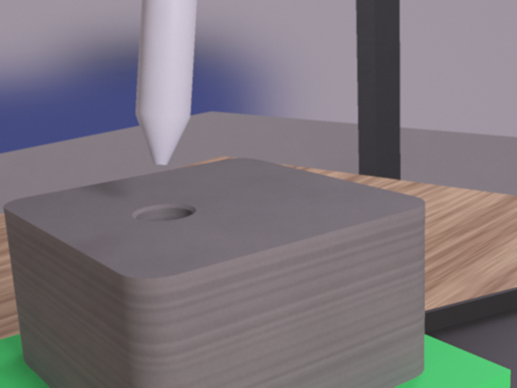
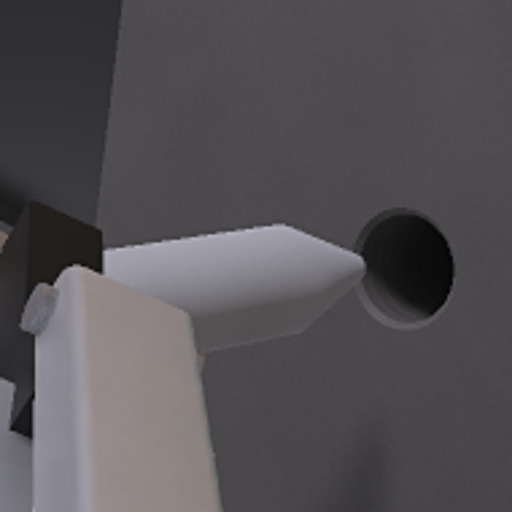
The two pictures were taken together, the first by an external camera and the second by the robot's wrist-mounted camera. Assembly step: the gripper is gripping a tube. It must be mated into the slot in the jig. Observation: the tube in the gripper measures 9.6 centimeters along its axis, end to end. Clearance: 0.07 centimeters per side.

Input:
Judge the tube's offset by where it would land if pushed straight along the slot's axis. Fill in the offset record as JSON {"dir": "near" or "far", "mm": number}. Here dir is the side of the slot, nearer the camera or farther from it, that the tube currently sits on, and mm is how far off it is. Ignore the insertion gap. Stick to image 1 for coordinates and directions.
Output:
{"dir": "near", "mm": 2.0}
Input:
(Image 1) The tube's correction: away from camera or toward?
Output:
Away from the camera.
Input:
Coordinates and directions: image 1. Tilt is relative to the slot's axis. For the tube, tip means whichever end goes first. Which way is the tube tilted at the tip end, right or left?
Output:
Left
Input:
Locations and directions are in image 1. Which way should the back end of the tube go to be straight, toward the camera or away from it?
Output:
Toward the camera, by 10°.
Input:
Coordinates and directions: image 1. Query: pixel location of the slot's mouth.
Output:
x=164, y=212
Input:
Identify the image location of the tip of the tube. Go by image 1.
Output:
x=160, y=164
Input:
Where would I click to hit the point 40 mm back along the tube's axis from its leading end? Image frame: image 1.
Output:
x=168, y=17
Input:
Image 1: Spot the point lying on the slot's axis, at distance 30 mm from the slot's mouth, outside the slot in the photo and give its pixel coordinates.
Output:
x=155, y=106
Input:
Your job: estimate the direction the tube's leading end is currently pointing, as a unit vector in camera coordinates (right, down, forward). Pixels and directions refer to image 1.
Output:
[-0.06, 1.00, 0.05]
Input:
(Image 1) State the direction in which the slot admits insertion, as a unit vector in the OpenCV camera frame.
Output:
[0.05, 0.97, 0.24]
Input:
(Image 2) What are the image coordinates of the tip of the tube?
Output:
x=356, y=267
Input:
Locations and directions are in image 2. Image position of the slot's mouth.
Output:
x=402, y=269
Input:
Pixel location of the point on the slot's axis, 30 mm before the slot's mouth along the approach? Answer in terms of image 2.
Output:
x=281, y=288
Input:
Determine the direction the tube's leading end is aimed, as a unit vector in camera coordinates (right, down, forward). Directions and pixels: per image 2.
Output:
[0.78, -0.15, 0.61]
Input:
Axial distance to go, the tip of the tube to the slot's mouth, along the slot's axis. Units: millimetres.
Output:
14.2 mm
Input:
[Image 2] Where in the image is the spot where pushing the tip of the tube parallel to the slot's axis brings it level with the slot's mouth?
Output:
x=410, y=259
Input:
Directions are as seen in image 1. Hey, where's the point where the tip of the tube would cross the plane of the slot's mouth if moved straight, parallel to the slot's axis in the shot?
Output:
x=164, y=214
